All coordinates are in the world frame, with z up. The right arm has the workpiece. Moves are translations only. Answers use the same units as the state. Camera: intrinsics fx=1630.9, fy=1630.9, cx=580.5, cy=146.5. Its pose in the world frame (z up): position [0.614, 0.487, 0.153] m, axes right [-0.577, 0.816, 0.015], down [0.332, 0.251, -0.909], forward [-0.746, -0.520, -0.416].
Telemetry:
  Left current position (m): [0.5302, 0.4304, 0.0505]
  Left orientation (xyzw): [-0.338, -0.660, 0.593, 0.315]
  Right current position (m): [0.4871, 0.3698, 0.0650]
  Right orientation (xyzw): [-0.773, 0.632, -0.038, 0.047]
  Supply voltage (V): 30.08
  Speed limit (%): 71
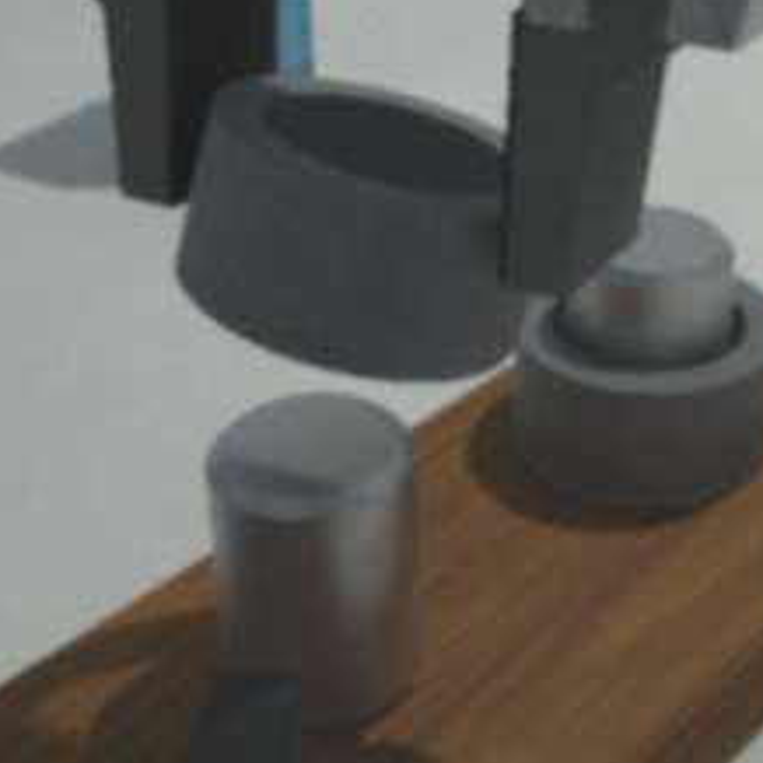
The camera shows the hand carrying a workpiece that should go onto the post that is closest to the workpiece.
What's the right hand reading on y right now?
0.3698 m

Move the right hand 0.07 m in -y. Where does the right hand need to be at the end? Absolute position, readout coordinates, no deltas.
[0.4871, 0.2998, 0.0650]

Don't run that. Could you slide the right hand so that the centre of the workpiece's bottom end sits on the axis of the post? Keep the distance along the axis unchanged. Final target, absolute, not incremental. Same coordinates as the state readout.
[0.4938, 0.3688, 0.0650]
